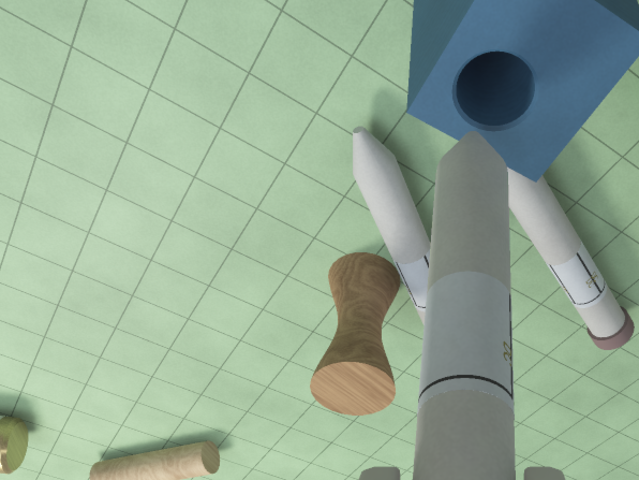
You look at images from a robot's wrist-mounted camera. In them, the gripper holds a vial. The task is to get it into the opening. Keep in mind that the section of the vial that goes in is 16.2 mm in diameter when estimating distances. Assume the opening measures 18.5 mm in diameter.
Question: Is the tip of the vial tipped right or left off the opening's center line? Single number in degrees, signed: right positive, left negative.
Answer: 2

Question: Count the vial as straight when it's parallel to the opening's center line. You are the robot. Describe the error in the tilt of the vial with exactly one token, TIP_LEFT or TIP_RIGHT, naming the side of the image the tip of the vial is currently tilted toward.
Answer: TIP_RIGHT

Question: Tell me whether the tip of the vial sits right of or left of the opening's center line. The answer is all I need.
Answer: Left

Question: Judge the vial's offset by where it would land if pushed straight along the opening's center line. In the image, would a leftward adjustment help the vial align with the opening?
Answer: No

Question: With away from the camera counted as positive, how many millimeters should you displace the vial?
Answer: -7.8 mm

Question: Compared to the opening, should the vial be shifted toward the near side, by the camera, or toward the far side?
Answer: Toward the near side, 7.8 mm.

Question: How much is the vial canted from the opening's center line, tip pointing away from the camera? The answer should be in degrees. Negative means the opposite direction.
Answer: -1
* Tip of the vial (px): x=473, y=138
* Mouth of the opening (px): x=495, y=92
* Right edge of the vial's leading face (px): x=481, y=138
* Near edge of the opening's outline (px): x=493, y=53
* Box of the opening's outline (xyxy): [456, 53, 535, 127]
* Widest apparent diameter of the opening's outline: 80 px
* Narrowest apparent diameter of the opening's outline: 74 px
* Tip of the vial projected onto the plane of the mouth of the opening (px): x=472, y=124
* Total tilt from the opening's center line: 2°
